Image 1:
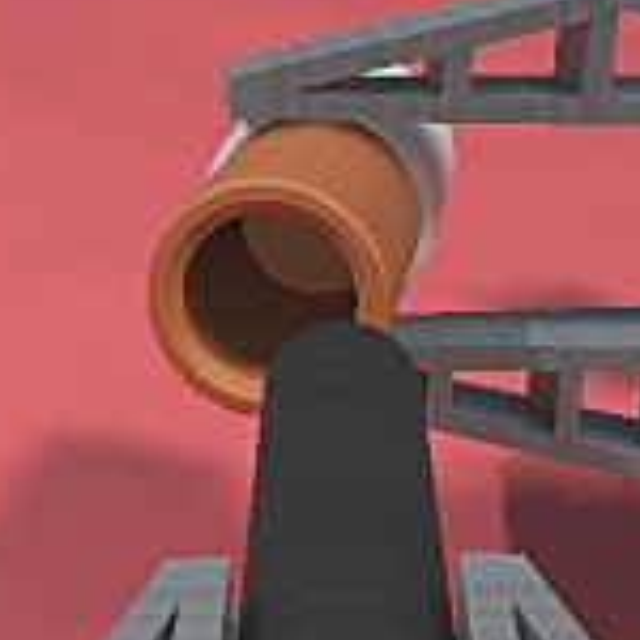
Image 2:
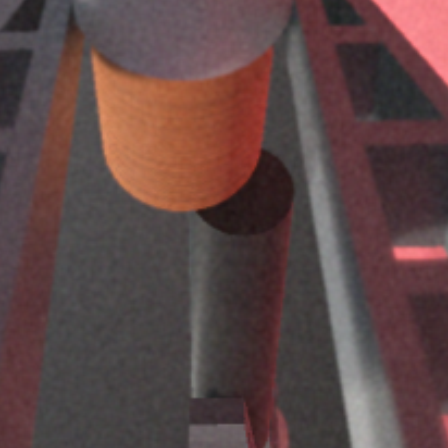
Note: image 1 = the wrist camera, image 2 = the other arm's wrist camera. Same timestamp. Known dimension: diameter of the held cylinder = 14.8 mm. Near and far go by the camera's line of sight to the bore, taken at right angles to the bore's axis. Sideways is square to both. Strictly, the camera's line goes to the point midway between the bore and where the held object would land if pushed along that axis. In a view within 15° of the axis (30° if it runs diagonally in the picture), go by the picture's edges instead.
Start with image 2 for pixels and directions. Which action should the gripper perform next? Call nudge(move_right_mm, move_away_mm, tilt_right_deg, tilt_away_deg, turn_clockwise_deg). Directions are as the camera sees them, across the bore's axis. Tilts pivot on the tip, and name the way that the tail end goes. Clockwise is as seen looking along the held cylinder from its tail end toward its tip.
nudge(-8.6, 6.7, -1, 8, 0)
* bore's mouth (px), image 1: (267, 303)
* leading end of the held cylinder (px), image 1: (342, 397)
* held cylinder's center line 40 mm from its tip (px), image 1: (345, 600)
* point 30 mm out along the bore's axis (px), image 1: (199, 418)
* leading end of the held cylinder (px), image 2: (241, 187)
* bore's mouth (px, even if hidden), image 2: (182, 136)
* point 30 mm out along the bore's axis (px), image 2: (182, 228)
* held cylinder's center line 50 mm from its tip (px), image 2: (233, 358)
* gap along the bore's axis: 1.1 mm
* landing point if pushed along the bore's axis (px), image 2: (241, 183)
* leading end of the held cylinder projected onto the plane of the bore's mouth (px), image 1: (344, 393)
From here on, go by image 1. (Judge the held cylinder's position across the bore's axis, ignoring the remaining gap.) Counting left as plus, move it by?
9.9 mm
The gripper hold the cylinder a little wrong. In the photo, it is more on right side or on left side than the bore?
Right side
